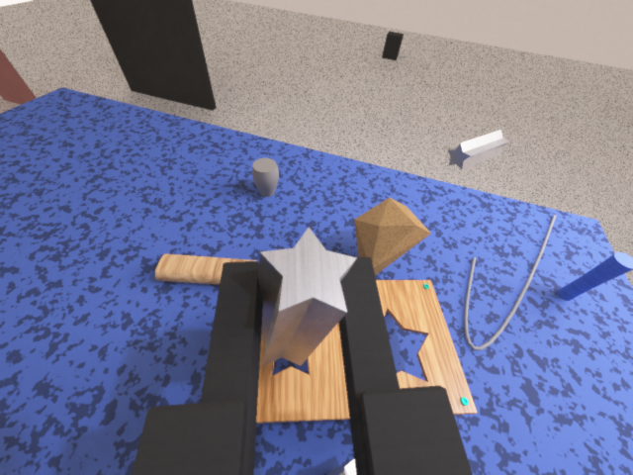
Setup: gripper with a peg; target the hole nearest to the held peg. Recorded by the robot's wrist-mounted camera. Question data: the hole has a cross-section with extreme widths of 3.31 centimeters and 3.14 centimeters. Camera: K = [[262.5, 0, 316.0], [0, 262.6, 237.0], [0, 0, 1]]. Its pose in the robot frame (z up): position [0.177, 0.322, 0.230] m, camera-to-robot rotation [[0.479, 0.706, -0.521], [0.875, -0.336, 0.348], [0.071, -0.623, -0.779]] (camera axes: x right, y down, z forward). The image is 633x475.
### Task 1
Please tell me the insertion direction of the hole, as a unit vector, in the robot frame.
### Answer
[0.00, 0.00, -1.00]

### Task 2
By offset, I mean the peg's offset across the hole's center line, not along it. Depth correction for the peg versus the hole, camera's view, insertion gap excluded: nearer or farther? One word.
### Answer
nearer

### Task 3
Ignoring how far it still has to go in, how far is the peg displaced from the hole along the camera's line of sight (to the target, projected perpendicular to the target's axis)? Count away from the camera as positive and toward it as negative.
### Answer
+2.6 mm

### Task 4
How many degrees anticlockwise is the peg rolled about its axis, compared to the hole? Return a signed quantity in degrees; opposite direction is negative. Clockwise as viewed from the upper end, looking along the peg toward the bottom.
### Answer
2

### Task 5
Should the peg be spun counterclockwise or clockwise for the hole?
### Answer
Clockwise

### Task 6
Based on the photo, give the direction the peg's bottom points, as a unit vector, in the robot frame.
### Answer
[-0.10, -0.11, -0.99]

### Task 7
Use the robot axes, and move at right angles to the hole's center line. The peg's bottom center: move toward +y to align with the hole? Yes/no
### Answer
yes

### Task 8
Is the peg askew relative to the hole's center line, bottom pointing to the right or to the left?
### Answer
left

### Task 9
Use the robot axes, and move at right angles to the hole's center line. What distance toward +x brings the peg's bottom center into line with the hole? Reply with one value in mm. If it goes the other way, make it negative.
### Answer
4.1

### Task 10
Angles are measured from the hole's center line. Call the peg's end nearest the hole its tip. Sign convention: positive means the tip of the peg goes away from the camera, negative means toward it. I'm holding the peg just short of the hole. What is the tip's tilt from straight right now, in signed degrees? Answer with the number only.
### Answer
3

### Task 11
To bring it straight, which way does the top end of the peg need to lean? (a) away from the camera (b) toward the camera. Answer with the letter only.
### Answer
a

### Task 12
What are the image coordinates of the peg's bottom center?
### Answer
x=282, y=339

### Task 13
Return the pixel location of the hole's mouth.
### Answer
x=291, y=348

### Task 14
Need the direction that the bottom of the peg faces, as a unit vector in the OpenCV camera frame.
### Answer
[-0.22, 0.58, 0.78]

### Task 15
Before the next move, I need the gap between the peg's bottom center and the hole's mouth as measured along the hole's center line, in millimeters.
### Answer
9.8

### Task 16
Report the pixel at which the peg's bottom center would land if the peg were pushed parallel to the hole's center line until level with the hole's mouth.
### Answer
x=282, y=344
